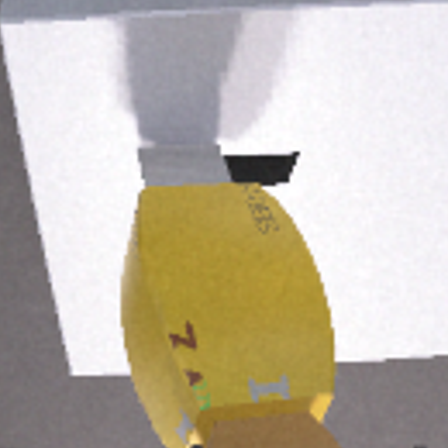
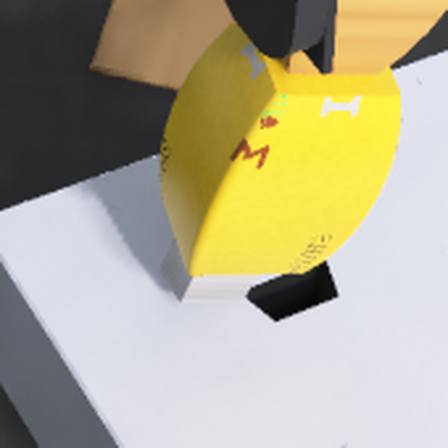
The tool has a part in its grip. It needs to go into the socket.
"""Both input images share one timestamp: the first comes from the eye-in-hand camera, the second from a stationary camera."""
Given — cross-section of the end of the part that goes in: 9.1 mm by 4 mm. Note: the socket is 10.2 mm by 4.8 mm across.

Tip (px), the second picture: (205, 287)
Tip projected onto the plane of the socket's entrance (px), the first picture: (174, 150)
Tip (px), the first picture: (174, 157)
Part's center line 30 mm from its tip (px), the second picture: (309, 82)
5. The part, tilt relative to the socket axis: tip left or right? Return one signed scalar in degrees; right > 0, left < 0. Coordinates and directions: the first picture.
-12
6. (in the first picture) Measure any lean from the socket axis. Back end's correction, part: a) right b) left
b
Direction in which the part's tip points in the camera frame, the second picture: [-0.31, 0.68, 0.66]
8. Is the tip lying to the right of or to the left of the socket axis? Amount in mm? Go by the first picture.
Left, 8.4 mm
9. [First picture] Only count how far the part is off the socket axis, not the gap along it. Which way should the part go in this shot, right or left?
It should go right.
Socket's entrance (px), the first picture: (253, 170)
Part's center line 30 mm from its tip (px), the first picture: (245, 396)
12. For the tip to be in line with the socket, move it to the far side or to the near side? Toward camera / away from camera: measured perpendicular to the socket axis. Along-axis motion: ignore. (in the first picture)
Far side
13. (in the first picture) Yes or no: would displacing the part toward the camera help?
No
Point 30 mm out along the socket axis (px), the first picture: (269, 399)
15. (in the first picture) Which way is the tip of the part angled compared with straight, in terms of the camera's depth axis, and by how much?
Toward the camera, 5°
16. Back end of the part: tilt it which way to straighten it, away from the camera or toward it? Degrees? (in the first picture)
Toward the camera, 5°
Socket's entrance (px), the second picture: (294, 292)
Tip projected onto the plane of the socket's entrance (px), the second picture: (204, 294)
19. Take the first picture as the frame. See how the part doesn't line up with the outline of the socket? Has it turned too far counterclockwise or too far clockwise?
clockwise
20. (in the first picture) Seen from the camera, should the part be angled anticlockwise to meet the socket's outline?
Yes
